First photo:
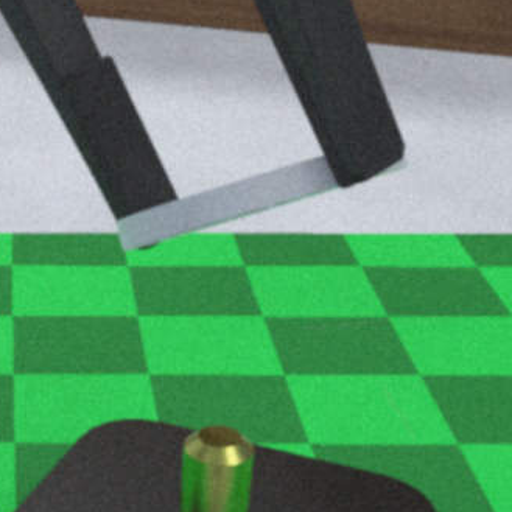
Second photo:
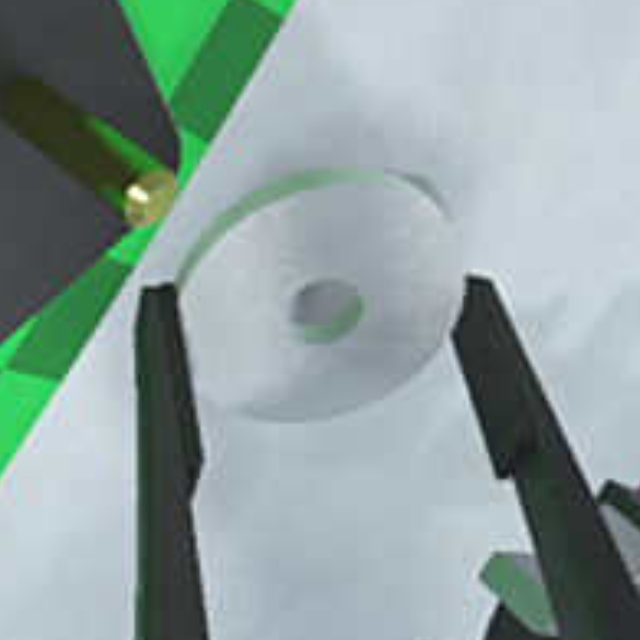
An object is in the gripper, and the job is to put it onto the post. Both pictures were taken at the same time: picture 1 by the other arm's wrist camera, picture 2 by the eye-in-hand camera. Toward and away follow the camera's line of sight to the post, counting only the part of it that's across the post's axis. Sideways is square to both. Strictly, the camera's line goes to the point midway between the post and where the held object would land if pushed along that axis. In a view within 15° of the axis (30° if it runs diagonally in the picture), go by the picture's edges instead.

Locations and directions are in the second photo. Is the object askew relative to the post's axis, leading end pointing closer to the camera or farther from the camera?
farther
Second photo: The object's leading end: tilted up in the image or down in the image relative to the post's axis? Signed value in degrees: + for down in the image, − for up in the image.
-20
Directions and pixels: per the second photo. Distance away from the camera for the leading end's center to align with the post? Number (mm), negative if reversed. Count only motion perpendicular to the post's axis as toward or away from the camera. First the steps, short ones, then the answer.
The second photo: leading end at (315, 292), post at (158, 204)
The first photo: leading end at (263, 210), post at (219, 436)
Let g be the gap along the axis, d the offset away from the second photo's camera, and s the offset downward in the second photo
s ≈ -3.3 mm
In the second photo it looks 22.8 mm out along the axis: 0.78 g + 0.63 d + 0.01 s = 22.8
In the first photo it looks 29.7 mm out along the axis: 0.87 g - 0.5 d - 0.01 s = 29.7
Solving: g = 32.1 mm, d = -3.5 mm
=> 3.5
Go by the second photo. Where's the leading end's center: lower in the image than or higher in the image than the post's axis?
higher
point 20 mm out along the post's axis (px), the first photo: (230, 305)
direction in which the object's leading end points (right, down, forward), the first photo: [0.29, 0.96, 0.03]
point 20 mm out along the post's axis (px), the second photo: (249, 274)
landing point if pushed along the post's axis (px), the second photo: (160, 176)
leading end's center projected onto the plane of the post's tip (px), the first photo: (243, 425)
